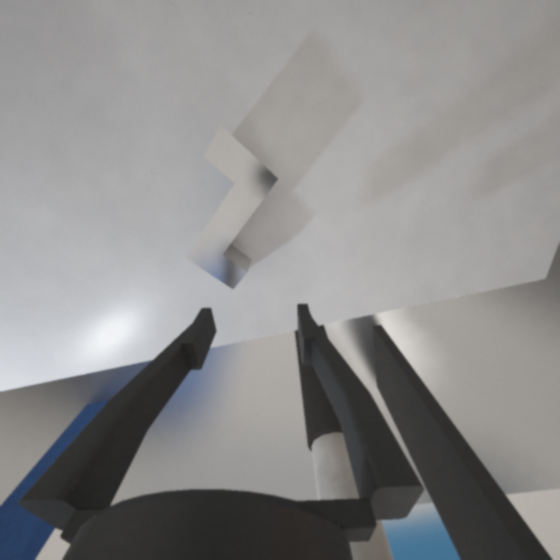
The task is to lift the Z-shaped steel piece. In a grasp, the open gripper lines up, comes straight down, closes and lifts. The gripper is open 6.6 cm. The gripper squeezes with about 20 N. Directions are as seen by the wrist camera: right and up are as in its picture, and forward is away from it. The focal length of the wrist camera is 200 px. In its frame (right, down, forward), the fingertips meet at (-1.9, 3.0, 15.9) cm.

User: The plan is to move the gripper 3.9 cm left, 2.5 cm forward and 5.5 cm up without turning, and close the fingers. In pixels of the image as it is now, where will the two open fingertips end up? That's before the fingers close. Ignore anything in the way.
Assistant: (180, 254) and (252, 251)

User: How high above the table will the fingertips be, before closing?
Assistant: 1.8 cm

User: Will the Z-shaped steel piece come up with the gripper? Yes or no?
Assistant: Yes
